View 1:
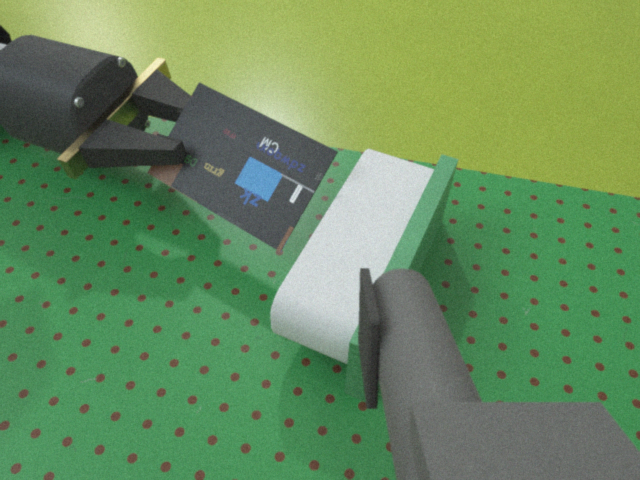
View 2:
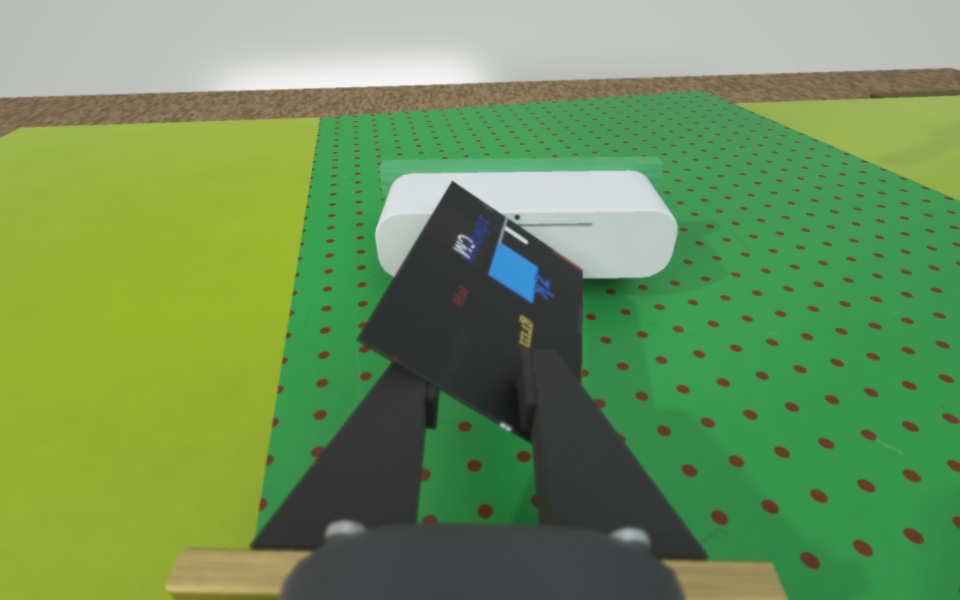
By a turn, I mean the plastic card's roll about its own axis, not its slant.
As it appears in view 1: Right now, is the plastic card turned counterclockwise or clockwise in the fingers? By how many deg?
counterclockwise, 29.8°

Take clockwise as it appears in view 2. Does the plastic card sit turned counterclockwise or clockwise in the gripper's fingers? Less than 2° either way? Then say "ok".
clockwise

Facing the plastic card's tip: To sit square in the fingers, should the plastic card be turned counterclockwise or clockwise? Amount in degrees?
clockwise, 29.8°
